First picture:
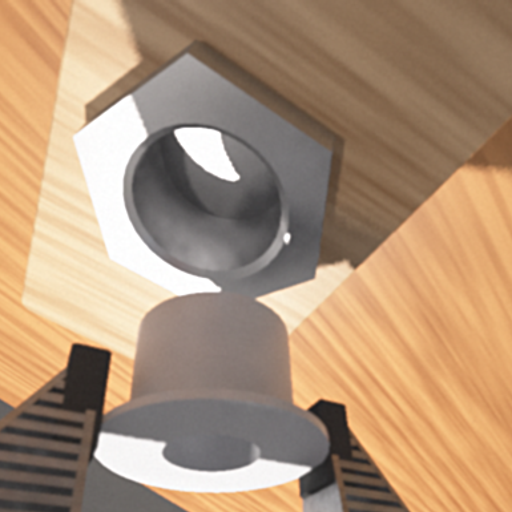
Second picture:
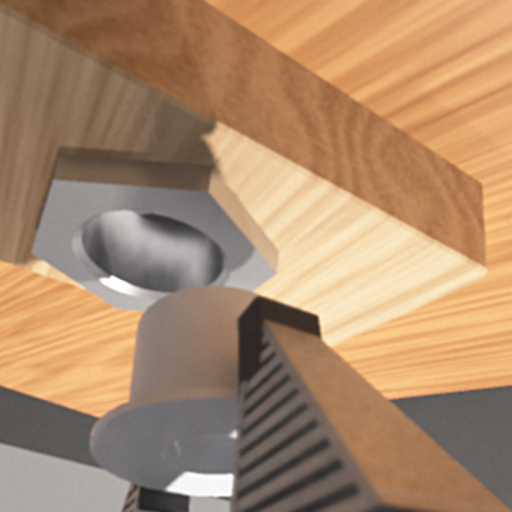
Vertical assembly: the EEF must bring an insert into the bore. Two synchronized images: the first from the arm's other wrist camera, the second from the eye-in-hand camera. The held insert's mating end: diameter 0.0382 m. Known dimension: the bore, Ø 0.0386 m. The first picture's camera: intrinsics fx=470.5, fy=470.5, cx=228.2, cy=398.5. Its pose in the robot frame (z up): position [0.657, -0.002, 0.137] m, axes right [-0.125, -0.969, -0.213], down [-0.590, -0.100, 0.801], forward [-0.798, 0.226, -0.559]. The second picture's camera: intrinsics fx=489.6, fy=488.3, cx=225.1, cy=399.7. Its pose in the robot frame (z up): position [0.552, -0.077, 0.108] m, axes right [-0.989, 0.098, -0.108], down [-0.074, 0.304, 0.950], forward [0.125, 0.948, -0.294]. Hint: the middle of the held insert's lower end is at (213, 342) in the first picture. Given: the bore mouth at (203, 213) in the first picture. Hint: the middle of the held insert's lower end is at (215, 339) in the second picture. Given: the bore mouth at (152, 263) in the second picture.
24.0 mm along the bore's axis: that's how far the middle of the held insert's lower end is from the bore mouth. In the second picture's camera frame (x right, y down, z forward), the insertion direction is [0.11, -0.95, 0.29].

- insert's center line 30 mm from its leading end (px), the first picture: (211, 451)
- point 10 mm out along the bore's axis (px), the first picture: (193, 237)
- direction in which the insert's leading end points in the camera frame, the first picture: [0.00, -0.87, 0.49]
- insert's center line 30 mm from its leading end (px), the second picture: (214, 453)
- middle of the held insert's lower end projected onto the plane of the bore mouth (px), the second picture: (226, 255)
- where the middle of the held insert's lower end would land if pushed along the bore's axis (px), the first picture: (232, 280)

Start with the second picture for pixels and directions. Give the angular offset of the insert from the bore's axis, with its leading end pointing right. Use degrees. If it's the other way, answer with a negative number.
-4

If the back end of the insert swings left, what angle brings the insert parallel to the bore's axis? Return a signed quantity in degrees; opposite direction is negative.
4

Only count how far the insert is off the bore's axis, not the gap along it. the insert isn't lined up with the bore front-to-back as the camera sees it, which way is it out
forward, toward the camera

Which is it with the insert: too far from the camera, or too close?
Too close to the camera, 10.0 mm.

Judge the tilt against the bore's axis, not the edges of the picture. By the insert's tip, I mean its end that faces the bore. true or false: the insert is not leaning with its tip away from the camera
false
